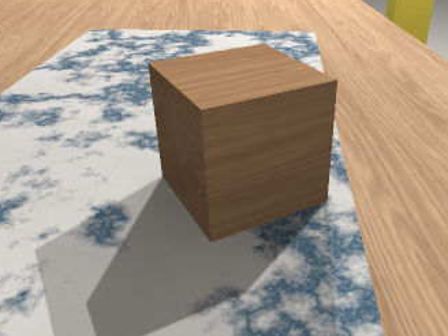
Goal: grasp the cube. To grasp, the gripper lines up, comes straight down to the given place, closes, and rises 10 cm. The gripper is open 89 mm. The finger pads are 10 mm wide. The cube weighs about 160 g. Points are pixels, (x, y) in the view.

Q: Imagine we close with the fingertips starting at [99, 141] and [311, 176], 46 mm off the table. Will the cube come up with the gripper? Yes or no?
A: No
